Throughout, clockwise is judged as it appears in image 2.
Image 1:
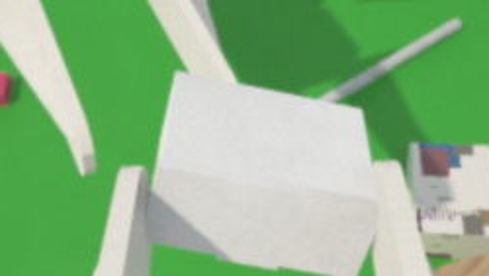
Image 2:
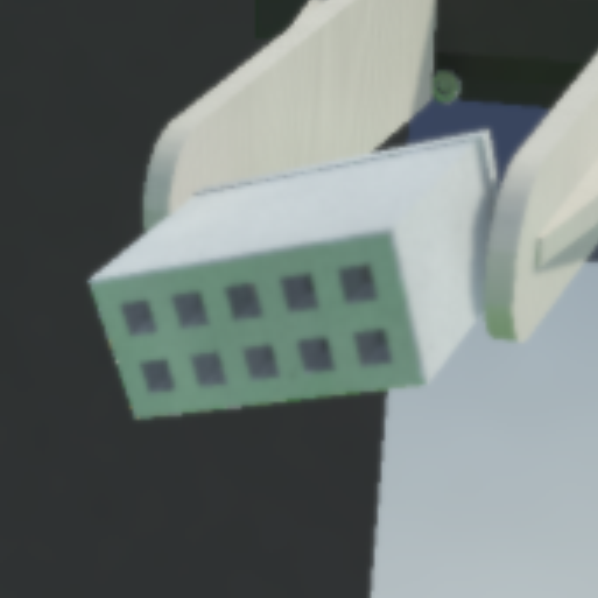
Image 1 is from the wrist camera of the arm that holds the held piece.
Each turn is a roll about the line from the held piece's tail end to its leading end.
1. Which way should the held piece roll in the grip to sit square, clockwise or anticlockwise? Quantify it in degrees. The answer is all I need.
15° clockwise
